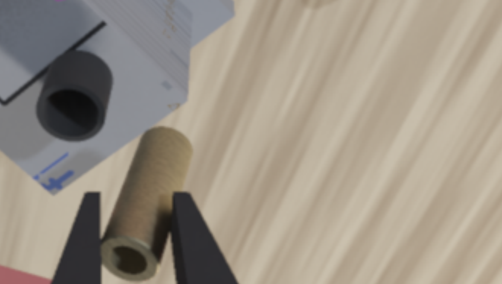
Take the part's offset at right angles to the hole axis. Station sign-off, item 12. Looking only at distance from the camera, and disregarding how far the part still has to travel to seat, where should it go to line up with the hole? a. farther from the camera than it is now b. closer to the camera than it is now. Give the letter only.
b

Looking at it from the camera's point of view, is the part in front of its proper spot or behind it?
behind

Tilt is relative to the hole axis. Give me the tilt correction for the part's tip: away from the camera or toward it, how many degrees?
Away from the camera, 5°

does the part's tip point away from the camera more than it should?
no

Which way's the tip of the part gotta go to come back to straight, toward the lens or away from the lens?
Away

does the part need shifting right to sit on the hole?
no

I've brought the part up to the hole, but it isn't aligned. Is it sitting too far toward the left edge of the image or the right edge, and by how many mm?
The right edge, 19.4 mm

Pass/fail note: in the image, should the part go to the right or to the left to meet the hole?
To the left

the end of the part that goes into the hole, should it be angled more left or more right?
left

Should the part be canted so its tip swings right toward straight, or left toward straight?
Left
